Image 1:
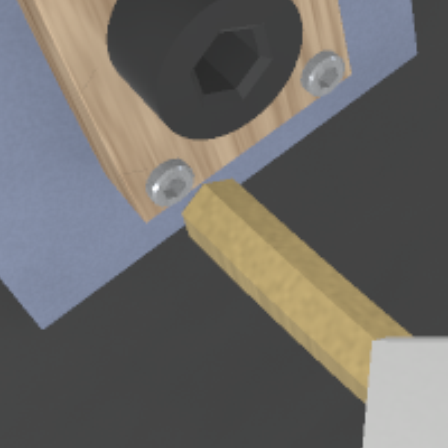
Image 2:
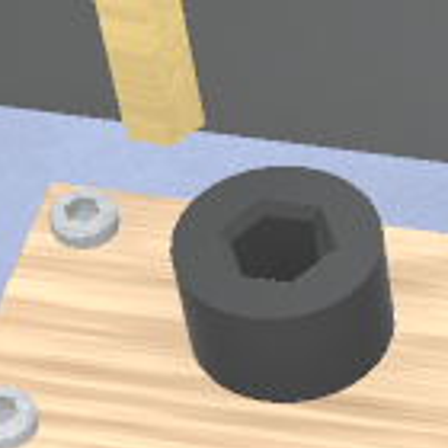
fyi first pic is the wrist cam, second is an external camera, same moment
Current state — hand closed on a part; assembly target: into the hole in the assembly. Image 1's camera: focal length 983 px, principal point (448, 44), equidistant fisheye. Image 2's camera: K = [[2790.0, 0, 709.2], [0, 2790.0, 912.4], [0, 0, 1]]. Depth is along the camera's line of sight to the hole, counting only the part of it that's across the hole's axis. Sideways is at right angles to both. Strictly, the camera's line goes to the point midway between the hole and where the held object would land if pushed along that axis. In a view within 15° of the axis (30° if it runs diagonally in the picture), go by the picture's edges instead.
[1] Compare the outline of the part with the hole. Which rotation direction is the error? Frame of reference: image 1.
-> Clockwise
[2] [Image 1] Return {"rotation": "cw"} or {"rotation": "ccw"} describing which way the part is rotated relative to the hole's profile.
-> {"rotation": "cw"}
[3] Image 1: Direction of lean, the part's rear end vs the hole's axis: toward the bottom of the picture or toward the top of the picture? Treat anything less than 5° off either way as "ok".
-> ok
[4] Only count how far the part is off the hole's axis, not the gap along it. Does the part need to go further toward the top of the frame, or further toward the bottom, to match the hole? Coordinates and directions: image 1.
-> Further toward the top
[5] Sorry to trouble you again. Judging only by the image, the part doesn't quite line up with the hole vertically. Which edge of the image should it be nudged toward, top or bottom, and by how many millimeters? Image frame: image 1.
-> Top, 14 mm
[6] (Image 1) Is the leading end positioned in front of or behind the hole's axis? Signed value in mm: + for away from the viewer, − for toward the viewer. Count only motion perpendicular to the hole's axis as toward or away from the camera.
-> 10
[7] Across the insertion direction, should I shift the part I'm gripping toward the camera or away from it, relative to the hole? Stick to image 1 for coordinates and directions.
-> I should shift it toward the camera.
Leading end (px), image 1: (208, 204)
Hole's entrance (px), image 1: (232, 66)
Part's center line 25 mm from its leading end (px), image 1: (348, 334)
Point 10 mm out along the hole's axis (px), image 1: (284, 114)
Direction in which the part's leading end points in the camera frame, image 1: [-0.72, -0.47, 0.51]
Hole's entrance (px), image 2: (276, 240)
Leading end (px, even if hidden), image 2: (163, 119)
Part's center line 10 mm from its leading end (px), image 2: (146, 40)
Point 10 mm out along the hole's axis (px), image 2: (262, 161)
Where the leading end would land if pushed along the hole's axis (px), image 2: (169, 149)
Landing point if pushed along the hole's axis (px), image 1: (190, 185)
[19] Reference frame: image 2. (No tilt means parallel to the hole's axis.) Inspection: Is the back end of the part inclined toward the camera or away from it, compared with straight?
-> The back end is inclined 3° toward the camera.
